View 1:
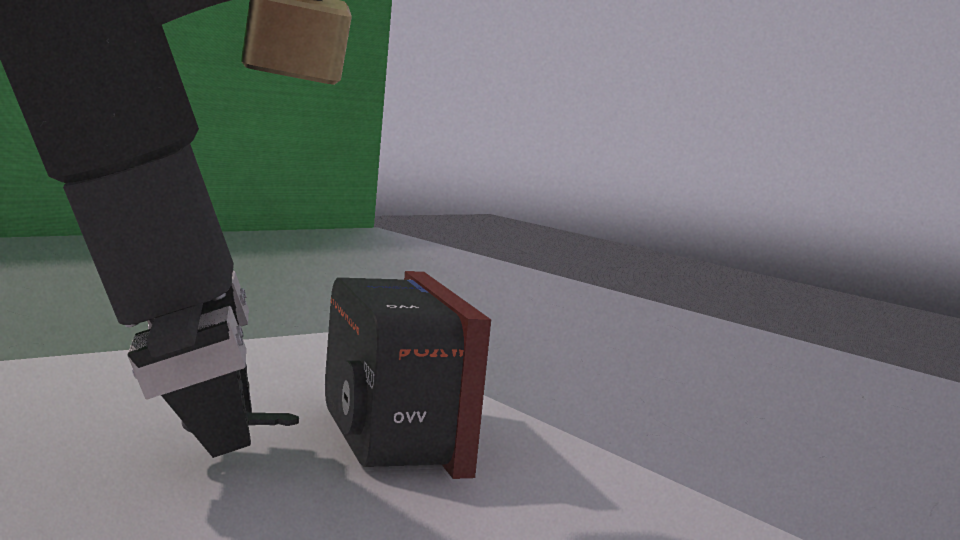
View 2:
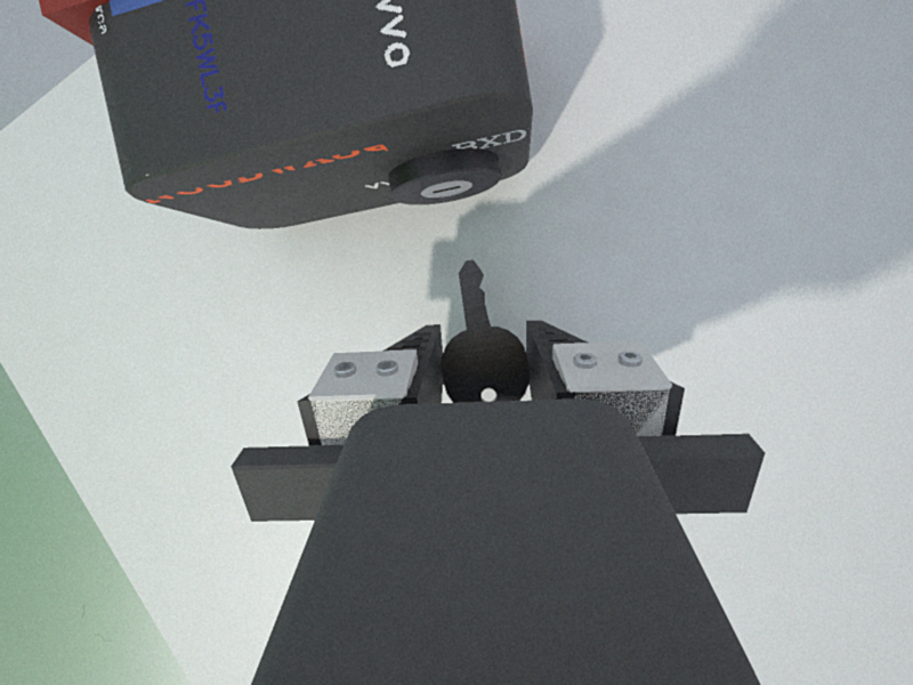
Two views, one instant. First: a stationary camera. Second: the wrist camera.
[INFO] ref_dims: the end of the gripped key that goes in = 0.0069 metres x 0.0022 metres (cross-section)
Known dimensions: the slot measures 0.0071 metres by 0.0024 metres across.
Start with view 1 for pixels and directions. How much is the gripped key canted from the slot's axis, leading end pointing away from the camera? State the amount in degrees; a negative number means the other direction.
-1
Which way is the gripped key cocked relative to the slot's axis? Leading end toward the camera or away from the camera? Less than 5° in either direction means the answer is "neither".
neither
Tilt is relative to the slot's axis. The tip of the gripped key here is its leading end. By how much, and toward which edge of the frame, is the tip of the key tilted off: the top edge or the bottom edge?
2° toward the bottom edge
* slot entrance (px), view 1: (346, 397)
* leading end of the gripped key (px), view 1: (298, 419)
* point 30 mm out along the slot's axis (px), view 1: (264, 398)
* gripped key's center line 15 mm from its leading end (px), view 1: (257, 419)
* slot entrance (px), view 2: (446, 189)
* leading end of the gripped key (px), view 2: (469, 260)
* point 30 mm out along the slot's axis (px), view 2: (467, 308)
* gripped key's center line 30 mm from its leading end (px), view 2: (485, 371)
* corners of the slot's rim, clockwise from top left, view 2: (431, 191), (460, 185), (461, 187), (433, 193)
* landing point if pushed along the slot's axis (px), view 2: (458, 194)
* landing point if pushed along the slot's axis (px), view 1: (345, 419)
